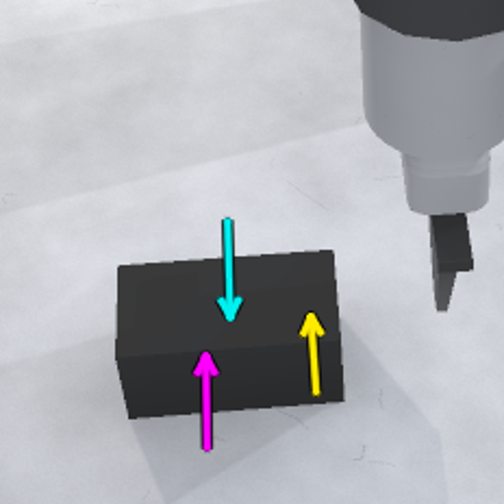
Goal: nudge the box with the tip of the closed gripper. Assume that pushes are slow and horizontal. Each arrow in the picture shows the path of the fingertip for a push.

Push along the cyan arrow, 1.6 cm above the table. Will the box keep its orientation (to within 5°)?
Yes
